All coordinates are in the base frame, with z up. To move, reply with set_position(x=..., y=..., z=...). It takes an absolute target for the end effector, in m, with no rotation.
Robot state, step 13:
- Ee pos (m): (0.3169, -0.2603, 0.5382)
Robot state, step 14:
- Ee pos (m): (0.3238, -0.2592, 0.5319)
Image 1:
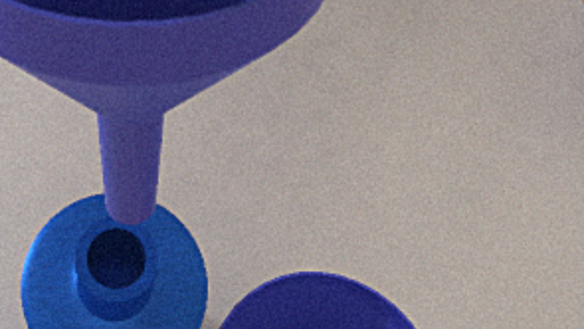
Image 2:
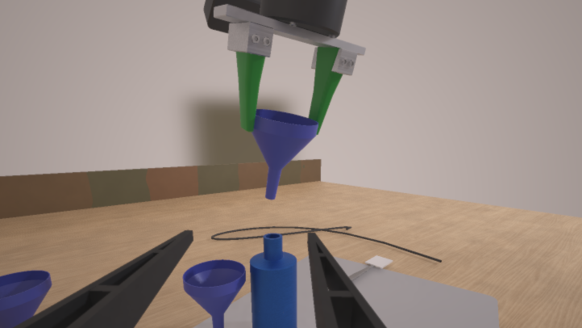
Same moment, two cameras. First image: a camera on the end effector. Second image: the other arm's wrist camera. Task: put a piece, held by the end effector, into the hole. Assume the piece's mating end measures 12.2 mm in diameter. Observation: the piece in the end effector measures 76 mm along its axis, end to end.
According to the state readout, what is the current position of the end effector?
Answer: (0.3238, -0.2592, 0.5319)
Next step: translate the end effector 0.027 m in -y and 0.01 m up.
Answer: set_position(x=0.3238, y=-0.2862, z=0.5419)
